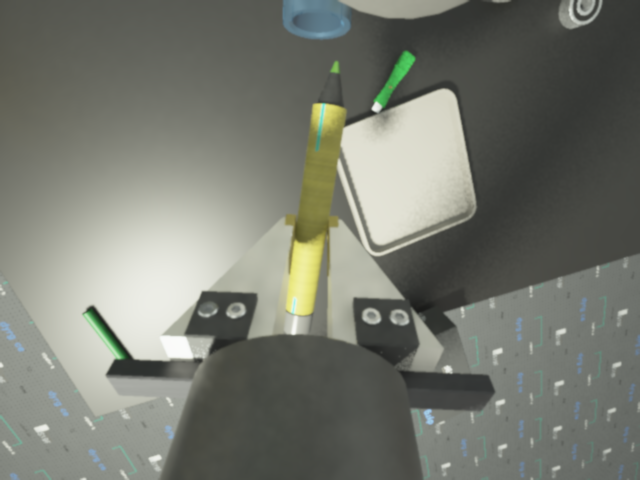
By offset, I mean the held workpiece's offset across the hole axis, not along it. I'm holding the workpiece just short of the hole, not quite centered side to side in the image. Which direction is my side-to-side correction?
Leftward.

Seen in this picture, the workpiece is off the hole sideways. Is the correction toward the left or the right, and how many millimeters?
Toward the left, 8.9 mm

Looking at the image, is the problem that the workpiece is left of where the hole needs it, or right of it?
It's right of it.

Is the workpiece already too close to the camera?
No

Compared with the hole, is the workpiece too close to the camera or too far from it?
Too far

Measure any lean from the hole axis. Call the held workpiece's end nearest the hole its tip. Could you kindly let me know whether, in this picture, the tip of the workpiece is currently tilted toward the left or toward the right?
The tip is tilted toward the right.

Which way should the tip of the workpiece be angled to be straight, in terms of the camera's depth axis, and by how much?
Away from the camera, 3°

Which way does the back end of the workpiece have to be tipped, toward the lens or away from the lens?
Toward the lens

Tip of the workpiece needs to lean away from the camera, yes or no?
Yes
